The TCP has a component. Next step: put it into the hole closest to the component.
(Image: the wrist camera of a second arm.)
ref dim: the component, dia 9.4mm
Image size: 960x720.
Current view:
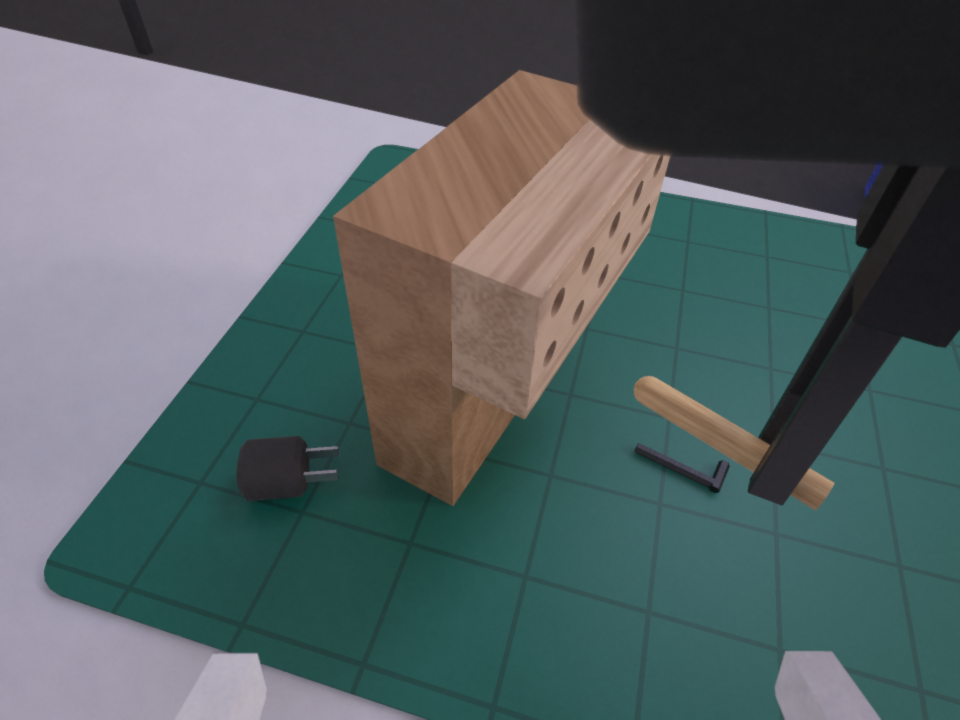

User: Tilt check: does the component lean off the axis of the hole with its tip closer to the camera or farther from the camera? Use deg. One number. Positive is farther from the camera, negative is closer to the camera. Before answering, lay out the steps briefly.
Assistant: If it were straight, the component would be seen about 85° from end-on
It's seen about 78° from end-on
Its back end leans 85 - 78 = 7° closer to the camera, so its tip points farther from the camera
Final answer: 7
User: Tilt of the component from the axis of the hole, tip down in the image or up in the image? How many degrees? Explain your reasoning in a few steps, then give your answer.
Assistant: Tip at [636, 383]
50 mm back along its center line: [786, 473]
If it were straight, that would be at [796, 450]
The difference has a component of 24.7 px down in the image
At about 3.43 px/mm, that's 24.7 / 3.43 = 7.2 mm
Its back end leans asin(7.2 / 50) = 8° that way, so its tip points up in the image
Final answer: Up, 8°
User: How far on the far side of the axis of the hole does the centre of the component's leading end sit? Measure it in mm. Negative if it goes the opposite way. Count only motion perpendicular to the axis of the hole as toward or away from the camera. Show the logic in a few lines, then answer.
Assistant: Tip at [636, 383], hole at [549, 354]
Gap along the axis ≈ 29.4 mm
Pushed straight in, it lands at [553, 348]
Its miss has a component of 1.3 px farther from the camera
Scale that way ≈ 0.67 px/mm
Offset = 1.3 / 0.67 = 1.9 mm
Final answer: 1.9
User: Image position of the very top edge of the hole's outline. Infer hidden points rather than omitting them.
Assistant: [555, 340]
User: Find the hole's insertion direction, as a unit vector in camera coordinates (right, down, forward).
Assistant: [-0.87, -0.39, 0.32]
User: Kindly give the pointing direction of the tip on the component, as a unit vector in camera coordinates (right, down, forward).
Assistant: [-0.75, -0.50, 0.42]
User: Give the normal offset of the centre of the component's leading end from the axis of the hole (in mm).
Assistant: 2.9 mm
